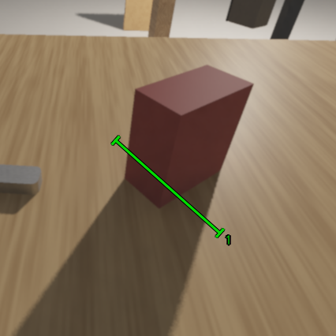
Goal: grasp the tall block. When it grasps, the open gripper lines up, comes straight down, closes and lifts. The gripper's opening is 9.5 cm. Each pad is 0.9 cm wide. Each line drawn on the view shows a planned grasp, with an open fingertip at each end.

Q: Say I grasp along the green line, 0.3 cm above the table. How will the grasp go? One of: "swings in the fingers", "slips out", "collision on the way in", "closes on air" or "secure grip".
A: secure grip
